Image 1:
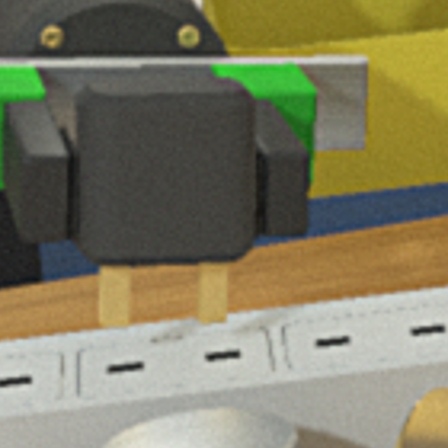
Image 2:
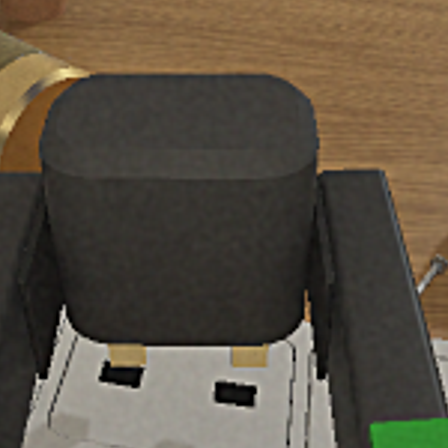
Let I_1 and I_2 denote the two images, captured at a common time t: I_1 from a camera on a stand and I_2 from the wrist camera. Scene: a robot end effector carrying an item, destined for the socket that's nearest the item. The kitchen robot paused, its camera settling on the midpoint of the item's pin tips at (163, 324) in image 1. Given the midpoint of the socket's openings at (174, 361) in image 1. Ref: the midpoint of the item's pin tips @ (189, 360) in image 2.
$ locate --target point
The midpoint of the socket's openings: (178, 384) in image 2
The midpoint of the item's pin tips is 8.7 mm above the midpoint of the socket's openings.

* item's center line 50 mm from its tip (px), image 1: (165, 106)
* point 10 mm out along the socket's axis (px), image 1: (169, 319)
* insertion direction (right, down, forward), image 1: [0.07, 0.98, 0.20]
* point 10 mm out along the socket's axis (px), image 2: (182, 349)
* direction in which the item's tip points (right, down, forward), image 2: [-0.01, 0.85, 0.52]
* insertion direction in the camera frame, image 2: [-0.13, 0.87, 0.48]
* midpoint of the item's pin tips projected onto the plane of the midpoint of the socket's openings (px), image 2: (185, 390)
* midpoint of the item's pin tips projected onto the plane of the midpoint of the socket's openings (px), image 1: (167, 360)
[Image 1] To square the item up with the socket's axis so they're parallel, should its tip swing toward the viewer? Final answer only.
no
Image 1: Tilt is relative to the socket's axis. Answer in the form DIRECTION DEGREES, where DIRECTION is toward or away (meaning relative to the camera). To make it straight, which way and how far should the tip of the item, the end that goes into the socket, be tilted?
away 3
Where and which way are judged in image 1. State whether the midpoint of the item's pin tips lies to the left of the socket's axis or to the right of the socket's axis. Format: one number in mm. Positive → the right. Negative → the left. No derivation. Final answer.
-2
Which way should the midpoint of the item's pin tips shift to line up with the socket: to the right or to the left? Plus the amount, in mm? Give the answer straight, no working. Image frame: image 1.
right, 2 mm
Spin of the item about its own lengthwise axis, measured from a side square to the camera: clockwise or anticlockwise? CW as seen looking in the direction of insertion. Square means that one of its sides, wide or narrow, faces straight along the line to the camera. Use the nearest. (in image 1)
anticlockwise
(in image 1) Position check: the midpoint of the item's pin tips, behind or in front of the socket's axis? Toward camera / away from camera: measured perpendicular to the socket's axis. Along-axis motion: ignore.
behind
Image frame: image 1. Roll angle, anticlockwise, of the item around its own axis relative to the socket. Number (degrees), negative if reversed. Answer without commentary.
+7
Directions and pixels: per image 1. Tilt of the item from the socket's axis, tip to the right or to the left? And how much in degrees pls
left, 7°
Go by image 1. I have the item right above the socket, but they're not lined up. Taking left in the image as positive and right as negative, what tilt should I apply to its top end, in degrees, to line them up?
7°
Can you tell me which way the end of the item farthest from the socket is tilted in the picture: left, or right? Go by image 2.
Left
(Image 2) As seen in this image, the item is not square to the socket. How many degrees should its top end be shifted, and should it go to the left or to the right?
7 degrees, to the right
